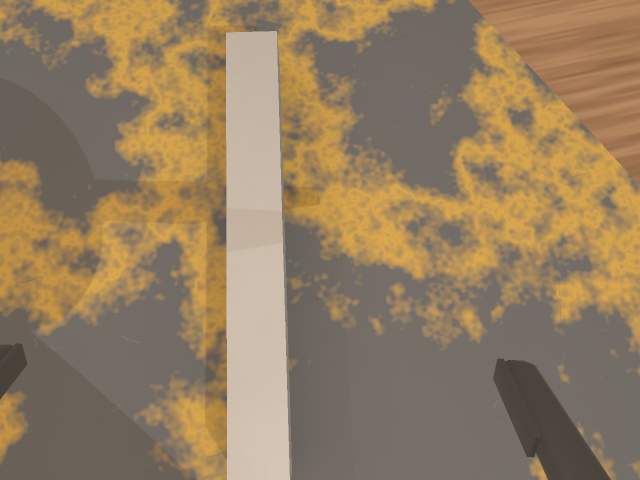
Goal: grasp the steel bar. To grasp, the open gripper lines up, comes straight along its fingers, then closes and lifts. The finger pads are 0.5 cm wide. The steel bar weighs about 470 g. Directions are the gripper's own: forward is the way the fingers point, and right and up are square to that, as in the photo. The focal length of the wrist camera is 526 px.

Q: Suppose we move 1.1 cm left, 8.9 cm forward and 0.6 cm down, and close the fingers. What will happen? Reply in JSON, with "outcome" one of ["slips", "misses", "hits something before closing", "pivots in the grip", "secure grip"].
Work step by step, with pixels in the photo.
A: Open fingertips: (123, 212) and (390, 221)
Their height above the table: 0.8 cm
Way in: clear.
The fingers overlap it by 1.9 cm from their tips.
Width at the pads: 1.9 cm
Once gripped, the pads press on it head-on.
Weight: about 470 g
Center of mass: (257, 241)
The pads can hold that.
Answer: {"outcome": "secure grip"}

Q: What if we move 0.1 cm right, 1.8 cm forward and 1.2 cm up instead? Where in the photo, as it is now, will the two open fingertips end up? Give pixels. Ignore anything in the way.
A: (57, 262) and (482, 276)

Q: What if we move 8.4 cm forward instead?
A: (147, 201) and (424, 211)

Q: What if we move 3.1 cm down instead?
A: (53, 461) and (470, 472)

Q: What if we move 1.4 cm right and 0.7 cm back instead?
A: (80, 381) and (578, 396)

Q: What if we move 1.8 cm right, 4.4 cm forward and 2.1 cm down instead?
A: (177, 317) and (500, 327)
